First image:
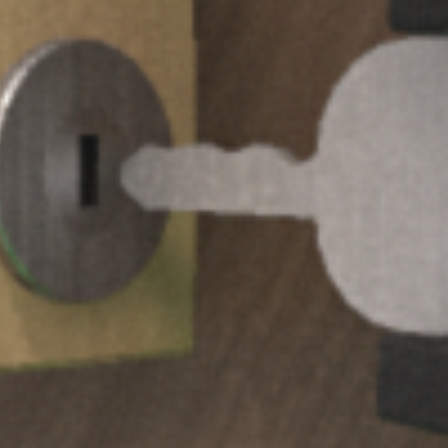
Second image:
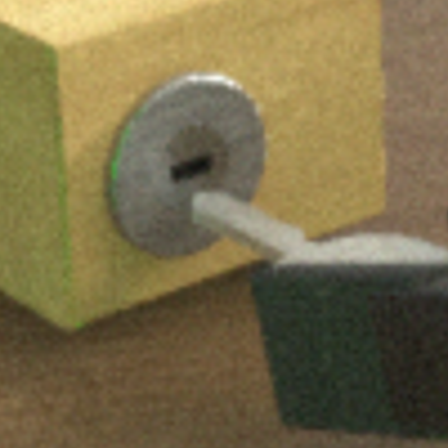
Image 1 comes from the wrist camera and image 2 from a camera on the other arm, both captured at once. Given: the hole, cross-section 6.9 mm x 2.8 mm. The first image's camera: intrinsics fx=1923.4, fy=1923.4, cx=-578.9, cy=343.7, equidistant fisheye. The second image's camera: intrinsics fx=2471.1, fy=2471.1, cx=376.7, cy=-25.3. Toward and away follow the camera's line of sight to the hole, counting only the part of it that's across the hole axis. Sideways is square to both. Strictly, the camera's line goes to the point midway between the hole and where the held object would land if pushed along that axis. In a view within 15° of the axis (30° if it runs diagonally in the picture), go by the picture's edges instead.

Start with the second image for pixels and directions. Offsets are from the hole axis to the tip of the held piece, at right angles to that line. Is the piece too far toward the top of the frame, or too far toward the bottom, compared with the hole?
Too far toward the bottom

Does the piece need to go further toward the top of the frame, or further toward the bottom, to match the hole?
Further toward the top

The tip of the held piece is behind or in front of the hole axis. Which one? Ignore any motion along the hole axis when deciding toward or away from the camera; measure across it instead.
behind

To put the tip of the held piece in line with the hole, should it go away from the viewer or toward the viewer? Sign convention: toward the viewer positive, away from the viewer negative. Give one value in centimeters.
0.22
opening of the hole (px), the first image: (88, 170)
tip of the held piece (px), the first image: (128, 174)
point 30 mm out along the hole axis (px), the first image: (334, 179)
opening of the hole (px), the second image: (192, 168)
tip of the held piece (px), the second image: (197, 200)
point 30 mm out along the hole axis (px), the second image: (333, 236)
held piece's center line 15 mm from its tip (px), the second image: (266, 234)
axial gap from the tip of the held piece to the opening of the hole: 0.14 cm
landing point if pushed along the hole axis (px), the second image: (191, 197)
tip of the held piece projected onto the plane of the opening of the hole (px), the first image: (118, 174)

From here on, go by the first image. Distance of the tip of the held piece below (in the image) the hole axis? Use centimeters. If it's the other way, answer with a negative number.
0.02
